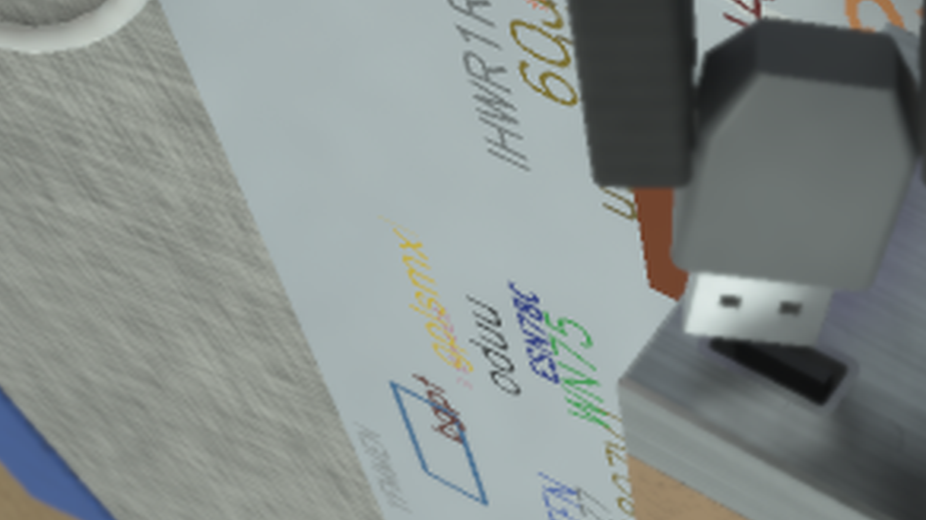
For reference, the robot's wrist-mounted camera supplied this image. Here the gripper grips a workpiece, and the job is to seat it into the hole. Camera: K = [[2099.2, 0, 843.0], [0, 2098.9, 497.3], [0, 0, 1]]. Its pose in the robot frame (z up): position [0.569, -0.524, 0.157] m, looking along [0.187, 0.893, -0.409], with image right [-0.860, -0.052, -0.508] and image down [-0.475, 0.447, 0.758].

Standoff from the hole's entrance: 4.8 mm

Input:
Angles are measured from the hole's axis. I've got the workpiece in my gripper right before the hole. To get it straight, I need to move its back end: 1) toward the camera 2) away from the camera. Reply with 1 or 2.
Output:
1

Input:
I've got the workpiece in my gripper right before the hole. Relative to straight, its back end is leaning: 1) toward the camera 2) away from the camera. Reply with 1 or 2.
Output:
2
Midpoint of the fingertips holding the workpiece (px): (807, 116)

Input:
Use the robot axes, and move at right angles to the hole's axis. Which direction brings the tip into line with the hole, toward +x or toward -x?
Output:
-x
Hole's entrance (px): (778, 357)

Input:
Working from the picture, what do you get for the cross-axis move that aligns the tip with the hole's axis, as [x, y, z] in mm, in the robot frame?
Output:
[-2.6, -0.1, -0.5]

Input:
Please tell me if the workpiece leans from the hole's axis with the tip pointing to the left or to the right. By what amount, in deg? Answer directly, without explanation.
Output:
Left, 11°

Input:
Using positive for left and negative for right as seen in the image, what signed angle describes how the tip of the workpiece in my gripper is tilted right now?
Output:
11°

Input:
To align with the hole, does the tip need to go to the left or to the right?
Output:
Right

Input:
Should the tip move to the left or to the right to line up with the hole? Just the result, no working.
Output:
Right

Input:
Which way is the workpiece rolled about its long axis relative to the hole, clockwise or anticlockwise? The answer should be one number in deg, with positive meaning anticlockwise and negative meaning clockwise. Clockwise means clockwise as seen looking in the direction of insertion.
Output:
31

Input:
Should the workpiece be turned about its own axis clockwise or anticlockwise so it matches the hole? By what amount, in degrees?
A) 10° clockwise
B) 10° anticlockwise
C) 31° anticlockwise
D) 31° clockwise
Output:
D

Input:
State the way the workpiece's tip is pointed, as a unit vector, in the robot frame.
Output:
[0.09, 0.99, 0.13]
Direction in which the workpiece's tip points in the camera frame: [-0.20, 0.50, 0.84]

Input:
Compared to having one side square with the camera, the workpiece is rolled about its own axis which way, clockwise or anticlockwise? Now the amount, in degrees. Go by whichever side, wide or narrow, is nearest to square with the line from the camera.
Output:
Anticlockwise, 12°
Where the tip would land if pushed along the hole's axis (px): (751, 348)

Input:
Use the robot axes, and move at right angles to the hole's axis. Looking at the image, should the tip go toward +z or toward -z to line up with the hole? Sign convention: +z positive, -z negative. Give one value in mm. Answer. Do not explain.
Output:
-0.5
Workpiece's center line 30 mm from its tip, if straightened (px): (742, 110)
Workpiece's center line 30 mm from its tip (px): (812, 100)

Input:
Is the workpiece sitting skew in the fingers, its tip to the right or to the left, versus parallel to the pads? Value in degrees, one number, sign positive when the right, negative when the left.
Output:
-10

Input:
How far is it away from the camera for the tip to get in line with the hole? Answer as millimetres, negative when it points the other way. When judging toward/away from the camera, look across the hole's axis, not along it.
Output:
-1.0

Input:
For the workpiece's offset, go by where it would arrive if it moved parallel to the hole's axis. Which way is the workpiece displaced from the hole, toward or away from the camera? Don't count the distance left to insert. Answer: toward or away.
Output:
away
